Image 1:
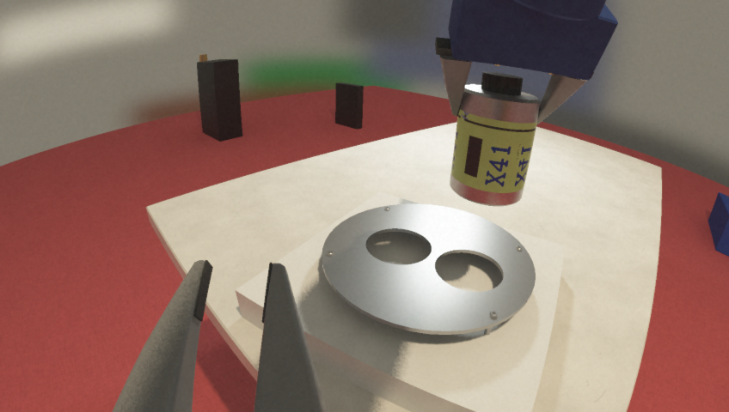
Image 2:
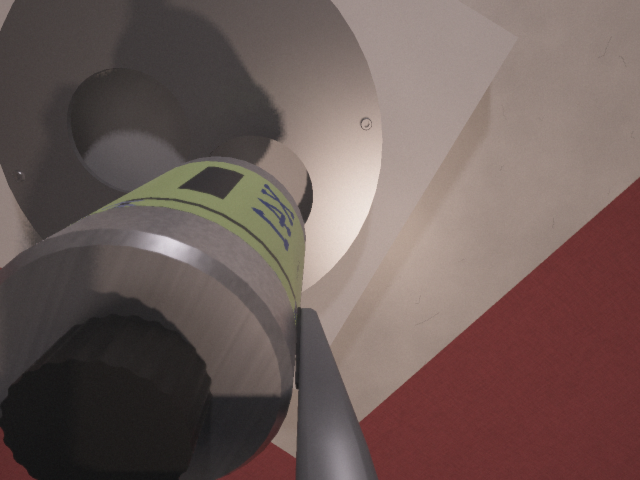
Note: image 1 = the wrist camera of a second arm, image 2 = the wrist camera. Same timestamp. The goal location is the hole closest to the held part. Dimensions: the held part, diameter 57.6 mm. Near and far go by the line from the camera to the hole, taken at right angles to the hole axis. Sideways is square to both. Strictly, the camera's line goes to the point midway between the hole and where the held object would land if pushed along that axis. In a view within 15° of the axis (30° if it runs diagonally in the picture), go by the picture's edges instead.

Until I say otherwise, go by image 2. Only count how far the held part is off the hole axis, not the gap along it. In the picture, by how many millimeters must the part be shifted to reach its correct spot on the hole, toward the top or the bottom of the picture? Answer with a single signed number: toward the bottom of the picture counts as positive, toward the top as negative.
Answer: +2.4 mm
